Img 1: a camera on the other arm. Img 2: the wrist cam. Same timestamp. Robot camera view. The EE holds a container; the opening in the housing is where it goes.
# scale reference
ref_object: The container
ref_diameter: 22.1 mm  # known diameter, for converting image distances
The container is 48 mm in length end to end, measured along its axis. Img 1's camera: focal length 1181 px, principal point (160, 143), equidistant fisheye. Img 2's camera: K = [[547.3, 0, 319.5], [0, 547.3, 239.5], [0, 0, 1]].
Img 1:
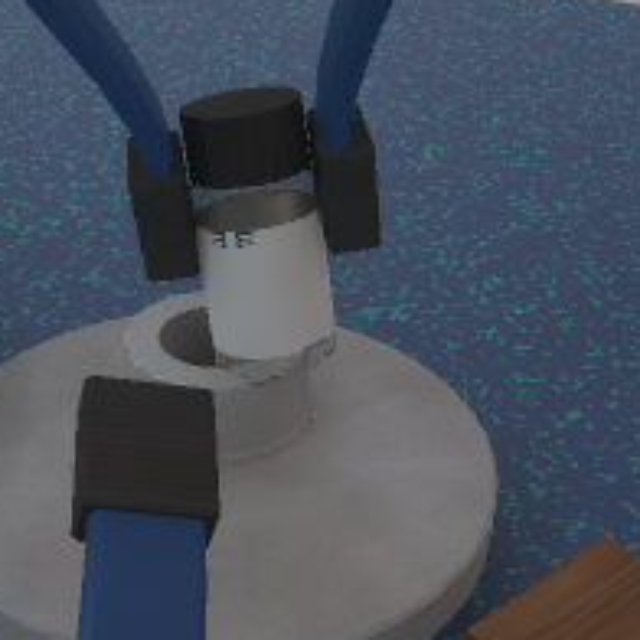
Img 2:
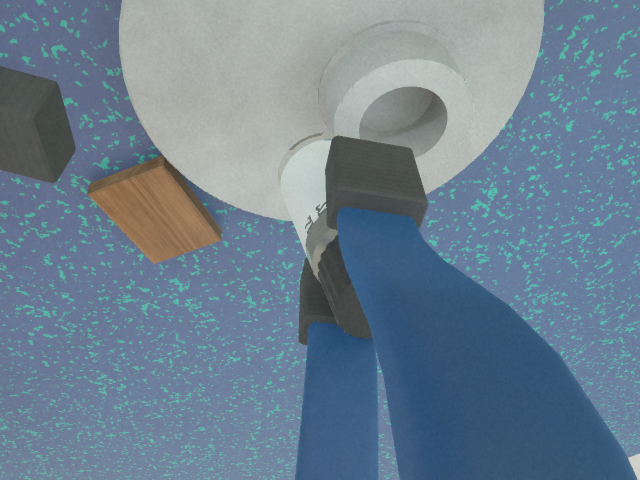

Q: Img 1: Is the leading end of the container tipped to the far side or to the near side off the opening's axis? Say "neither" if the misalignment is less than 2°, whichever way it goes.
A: near side
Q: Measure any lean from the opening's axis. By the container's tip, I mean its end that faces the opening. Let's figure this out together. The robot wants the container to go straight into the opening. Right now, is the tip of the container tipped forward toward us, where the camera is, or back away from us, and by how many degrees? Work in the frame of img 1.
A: Forward toward us, 8 degrees.
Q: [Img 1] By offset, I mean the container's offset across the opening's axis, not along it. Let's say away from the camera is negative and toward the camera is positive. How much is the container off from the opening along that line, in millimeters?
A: +21 mm
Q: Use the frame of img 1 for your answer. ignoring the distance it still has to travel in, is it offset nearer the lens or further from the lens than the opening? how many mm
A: nearer the lens, 21 mm
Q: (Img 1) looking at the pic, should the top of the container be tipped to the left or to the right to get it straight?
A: right
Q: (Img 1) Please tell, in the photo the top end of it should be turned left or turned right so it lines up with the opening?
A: right
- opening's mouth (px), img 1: (216, 335)
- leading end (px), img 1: (277, 358)
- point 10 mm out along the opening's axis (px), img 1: (216, 292)
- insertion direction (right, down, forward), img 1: [0.02, 0.92, 0.39]
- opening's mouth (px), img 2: (403, 126)
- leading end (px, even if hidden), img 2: (318, 167)
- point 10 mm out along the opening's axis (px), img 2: (411, 149)
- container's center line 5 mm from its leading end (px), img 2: (323, 178)
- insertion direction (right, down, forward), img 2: [-0.11, -0.72, 0.68]
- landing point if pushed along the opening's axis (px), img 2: (315, 148)
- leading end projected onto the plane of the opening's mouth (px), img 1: (276, 395)
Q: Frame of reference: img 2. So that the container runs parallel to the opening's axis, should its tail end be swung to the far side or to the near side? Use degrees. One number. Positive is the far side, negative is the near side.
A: 3
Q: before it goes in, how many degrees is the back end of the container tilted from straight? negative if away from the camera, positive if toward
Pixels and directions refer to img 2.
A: +3°
